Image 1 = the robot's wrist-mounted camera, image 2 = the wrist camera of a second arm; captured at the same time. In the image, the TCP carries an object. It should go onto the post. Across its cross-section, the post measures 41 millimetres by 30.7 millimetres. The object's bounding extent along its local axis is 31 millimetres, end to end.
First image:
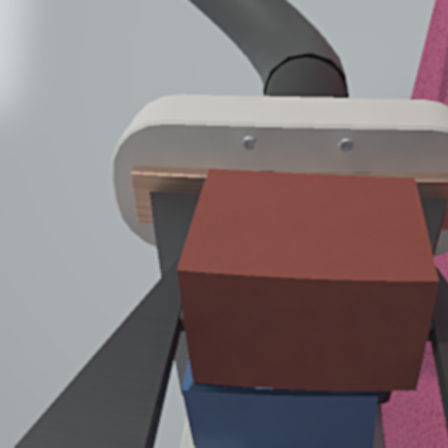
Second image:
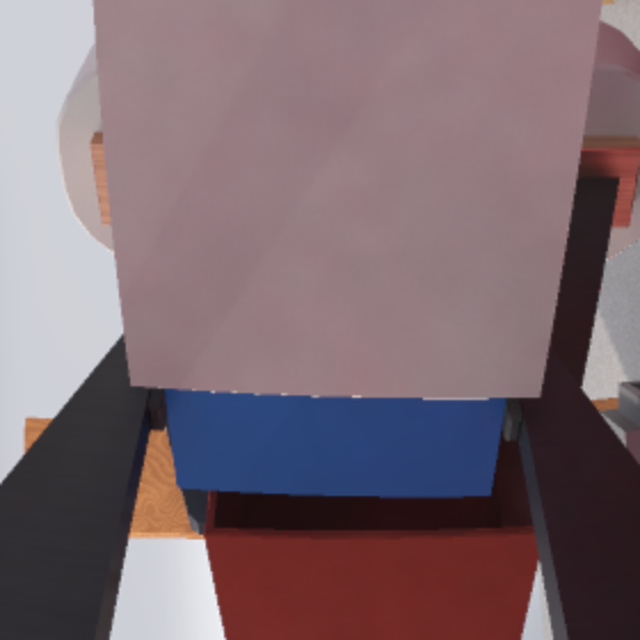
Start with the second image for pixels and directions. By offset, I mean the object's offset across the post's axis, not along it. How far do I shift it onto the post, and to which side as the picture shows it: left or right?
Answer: 5.4 mm to the left
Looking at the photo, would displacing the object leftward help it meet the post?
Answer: Yes
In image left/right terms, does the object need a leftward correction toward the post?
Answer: Yes
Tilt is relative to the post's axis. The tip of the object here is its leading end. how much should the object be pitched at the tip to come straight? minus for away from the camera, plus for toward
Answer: -3°
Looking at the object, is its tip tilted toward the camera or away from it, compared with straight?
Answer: toward
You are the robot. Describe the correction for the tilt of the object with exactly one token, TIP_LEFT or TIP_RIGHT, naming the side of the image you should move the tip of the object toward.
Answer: TIP_RIGHT
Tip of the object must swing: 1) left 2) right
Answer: 2
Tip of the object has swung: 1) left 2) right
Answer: 1
